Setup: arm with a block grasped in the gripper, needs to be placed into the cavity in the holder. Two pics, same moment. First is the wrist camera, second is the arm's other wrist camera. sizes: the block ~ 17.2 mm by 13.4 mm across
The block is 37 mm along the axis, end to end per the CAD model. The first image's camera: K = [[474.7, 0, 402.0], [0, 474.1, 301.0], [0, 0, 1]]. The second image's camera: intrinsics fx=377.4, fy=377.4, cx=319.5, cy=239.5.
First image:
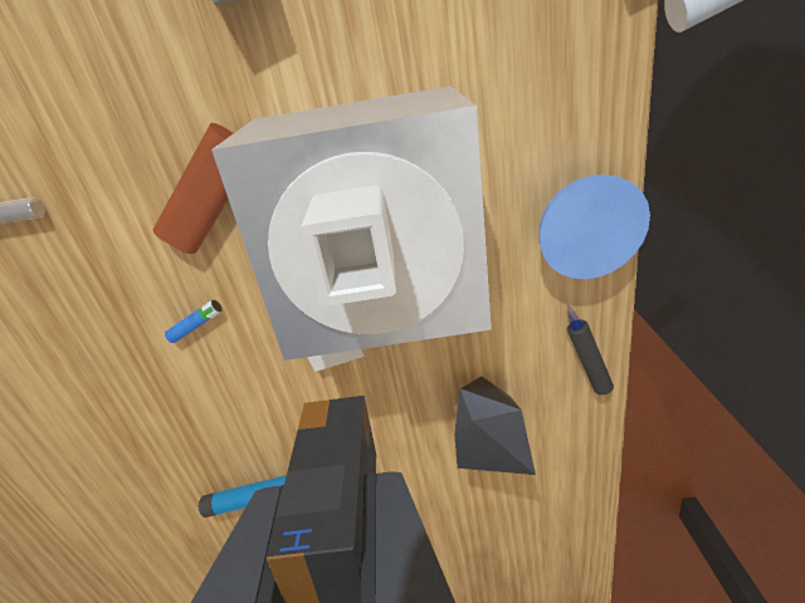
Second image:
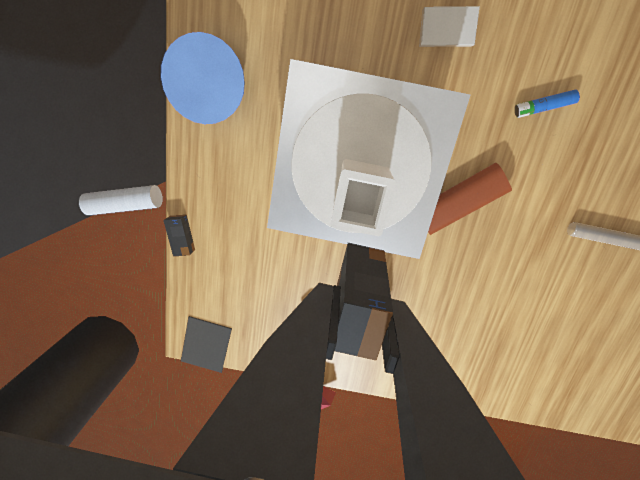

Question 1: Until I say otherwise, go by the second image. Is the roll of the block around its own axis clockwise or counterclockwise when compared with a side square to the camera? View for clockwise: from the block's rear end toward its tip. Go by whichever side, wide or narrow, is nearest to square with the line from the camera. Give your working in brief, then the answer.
Across its tip, its midline runs from [342, 262] to [378, 270]
Square to the camera, that would run from [341, 266] to [378, 266]
So it's rolled about 14° clockwise
So: Clockwise

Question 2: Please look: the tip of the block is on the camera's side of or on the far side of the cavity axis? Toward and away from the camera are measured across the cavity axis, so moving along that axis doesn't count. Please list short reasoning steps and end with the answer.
The second image: tip at [360, 266], cavity at [362, 203]
The first image: tip at [341, 428], cavity at [349, 262]
Let g be the gap along the axis, d the offset away from the second image's camera, and s the offset to the right in the second image
s ≈ -2.2 mm
In the second image it looks 22.6 mm out along the axis: 0.27 g + 0.96 d + 0.02 s = 22.6
In the first image it looks 37.8 mm out along the axis: 0.43 g - 0.76 d + 0.5 s = 37.8
Solving: g = 88.3 mm, d = -1.2 mm
So: Camera's side

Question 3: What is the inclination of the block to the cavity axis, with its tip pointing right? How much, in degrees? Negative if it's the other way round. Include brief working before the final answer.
Tip at [360, 266]
30 mm back along its center line: [360, 316]
If it were straight, that would be at [361, 310]
The difference has a component of 1.4 px left
At about 3.46 px/mm, that's 1.4 / 3.46 = 0.4 mm
Its rear end leans asin(0.4 / 30) = 1° that way, so its tip points right
So: +1

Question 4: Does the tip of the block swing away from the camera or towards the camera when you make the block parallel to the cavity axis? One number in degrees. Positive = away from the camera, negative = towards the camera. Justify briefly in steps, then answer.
If it were straight, the block would be seen about 25° from end-on
It's seen about 29° from end-on
Its rear end leans 29 - 25 = 4° away from the camera, so its tip points towards the camera
So: +4

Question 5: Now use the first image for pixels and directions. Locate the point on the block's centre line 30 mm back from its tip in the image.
[326, 547]

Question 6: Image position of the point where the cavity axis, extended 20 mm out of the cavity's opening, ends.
[347, 286]

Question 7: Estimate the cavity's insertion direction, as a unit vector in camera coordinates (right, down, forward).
[-0.05, -0.50, 0.87]

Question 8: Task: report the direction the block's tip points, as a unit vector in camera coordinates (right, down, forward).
[-0.03, -0.44, 0.90]

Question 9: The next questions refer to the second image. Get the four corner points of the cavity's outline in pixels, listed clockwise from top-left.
[349, 180], [384, 187], [374, 226], [340, 219]

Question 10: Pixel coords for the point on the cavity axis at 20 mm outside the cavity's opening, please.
[362, 214]

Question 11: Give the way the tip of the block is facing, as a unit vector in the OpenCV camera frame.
[0.09, -0.42, 0.90]

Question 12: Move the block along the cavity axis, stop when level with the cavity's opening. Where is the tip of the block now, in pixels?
[358, 201]

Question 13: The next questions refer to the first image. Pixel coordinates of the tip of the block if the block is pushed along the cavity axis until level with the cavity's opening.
[356, 262]

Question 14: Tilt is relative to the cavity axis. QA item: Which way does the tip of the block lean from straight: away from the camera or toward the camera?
The tip leans 4° away from the camera.
